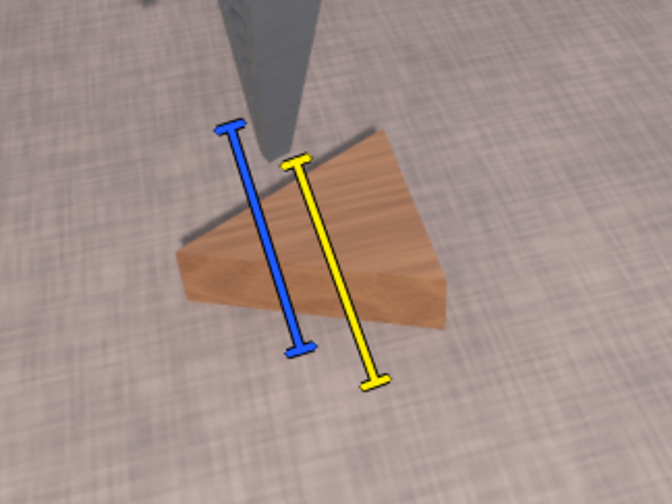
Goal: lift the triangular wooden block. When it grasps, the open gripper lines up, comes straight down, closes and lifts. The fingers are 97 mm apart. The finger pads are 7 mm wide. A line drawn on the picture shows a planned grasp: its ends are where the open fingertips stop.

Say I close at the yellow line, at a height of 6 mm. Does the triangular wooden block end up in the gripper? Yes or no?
Yes
